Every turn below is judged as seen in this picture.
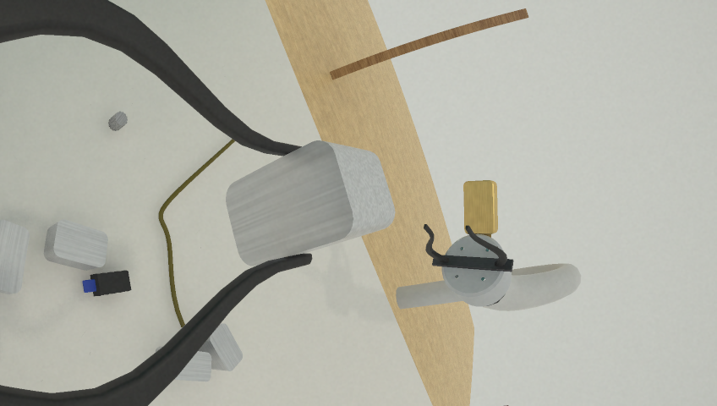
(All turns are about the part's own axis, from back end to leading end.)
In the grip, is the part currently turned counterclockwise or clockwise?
counterclockwise
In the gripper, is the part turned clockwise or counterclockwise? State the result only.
counterclockwise
